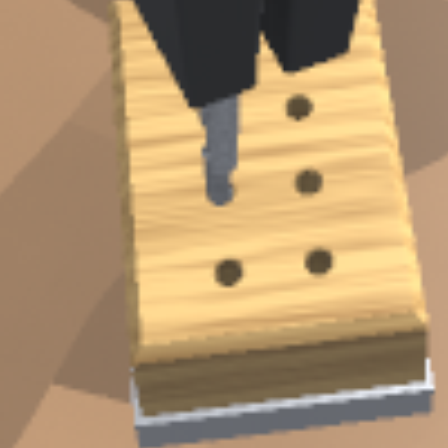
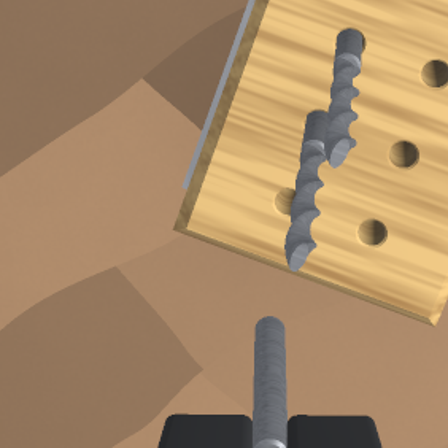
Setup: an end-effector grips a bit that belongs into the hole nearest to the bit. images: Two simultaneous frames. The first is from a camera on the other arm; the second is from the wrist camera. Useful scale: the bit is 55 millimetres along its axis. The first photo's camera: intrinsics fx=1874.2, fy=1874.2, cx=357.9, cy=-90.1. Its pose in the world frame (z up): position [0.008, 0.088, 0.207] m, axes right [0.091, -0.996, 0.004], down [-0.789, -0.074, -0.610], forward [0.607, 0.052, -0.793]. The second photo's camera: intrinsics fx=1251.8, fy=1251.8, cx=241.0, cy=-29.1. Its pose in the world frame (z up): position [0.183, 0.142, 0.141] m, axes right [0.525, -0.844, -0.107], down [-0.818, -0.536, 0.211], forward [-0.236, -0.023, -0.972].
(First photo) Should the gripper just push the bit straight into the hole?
No. Tilt the bit's rear end 5° to the left, pivoting on its leading end. Move the bit 0.8 mm to the left and 1.9 mm further from the camera. Then push it straight in.
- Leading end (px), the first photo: (222, 165)
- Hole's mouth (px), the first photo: (227, 272)
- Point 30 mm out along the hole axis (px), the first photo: (214, 158)
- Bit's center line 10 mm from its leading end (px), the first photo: (224, 118)
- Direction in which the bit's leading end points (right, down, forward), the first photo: [-0.08, 0.64, 0.76]
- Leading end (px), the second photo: (269, 328)
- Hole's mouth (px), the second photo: (288, 202)
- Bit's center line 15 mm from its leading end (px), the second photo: (270, 400)
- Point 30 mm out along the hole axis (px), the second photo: (269, 305)
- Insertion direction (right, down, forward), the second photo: [0.11, -0.21, 0.97]
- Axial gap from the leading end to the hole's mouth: 31.5 mm
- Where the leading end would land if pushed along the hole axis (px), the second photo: (289, 217)
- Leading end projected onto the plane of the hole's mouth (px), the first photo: (235, 284)
